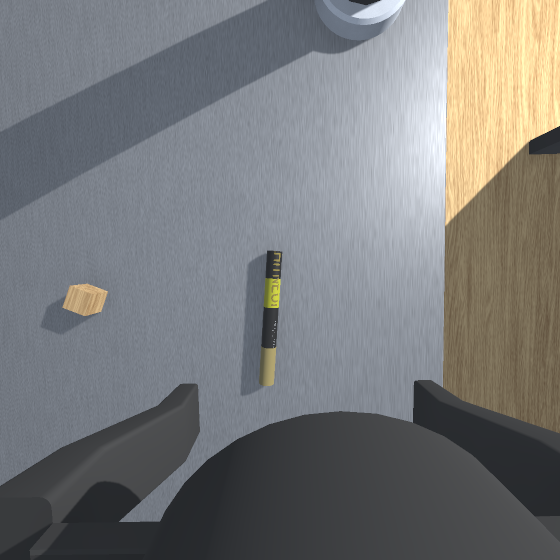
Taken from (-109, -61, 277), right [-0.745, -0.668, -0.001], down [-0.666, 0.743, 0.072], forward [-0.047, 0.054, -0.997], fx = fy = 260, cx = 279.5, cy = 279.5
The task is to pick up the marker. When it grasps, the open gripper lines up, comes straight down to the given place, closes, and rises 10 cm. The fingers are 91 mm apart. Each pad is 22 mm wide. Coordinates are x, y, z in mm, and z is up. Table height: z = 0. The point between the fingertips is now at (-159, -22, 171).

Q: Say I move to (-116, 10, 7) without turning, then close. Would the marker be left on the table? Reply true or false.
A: false
